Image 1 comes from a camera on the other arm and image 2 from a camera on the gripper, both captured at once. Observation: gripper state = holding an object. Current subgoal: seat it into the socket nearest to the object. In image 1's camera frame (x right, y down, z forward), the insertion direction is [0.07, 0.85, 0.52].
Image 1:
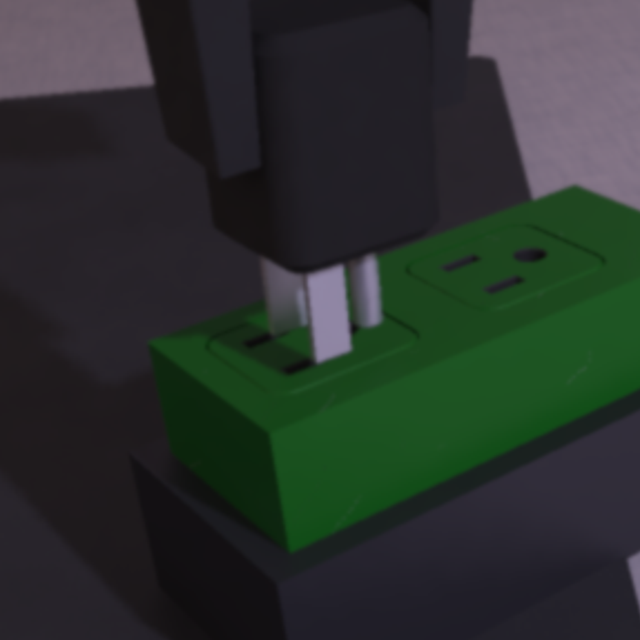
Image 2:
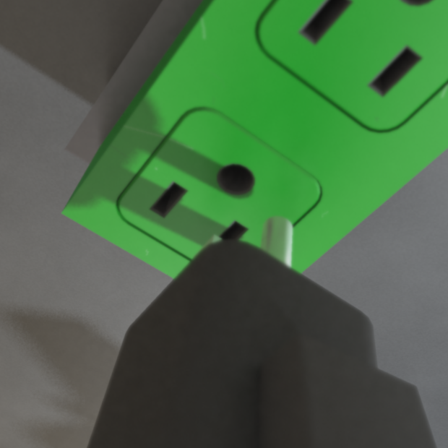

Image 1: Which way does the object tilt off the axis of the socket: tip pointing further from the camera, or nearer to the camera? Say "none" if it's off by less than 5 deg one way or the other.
none
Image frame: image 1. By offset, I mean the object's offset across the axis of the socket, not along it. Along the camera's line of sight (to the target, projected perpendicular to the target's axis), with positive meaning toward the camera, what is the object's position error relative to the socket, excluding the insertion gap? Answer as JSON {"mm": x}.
{"mm": 8.1}
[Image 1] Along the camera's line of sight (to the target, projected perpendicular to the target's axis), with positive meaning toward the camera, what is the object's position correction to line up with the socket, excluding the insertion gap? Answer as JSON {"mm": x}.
{"mm": -8.1}
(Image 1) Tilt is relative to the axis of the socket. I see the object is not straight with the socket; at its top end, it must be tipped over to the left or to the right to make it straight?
It must be tipped to the left.
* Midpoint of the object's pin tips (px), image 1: (337, 333)
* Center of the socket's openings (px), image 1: (311, 340)
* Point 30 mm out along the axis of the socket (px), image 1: (286, 170)
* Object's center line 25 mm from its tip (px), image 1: (322, 185)
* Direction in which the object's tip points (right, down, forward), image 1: [0.05, 0.87, 0.50]
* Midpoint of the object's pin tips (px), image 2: (256, 247)
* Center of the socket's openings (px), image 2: (215, 201)
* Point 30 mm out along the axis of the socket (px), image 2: (180, 343)
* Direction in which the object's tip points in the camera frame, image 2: [0.09, -0.55, 0.83]
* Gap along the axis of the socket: 4.7 mm
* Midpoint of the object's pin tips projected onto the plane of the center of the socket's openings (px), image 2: (258, 229)
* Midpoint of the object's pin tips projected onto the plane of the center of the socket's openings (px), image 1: (340, 359)
